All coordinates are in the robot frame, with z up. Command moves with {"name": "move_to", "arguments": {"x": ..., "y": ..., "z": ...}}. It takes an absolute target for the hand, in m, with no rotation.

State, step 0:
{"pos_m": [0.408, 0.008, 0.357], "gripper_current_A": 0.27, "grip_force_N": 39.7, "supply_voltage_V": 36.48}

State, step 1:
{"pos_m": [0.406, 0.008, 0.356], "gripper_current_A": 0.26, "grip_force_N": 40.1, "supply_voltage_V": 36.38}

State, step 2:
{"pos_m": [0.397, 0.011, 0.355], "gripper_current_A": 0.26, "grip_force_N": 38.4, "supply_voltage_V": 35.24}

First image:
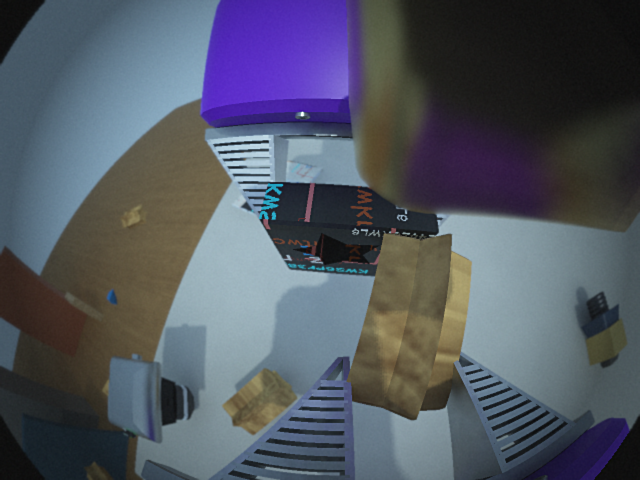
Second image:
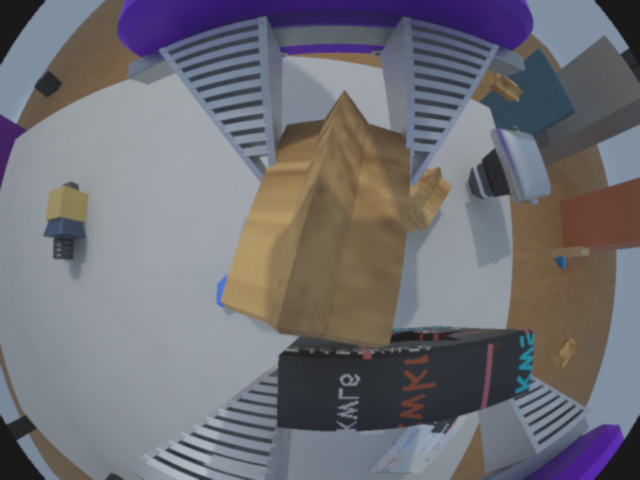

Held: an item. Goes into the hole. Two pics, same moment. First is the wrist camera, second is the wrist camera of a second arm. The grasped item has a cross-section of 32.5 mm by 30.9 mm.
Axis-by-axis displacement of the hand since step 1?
[-0.009, 0.003, -0.001]

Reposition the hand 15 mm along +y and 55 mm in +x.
{"name": "move_to", "arguments": {"x": 0.452, "y": 0.026, "z": 0.355}}

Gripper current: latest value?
0.26 A
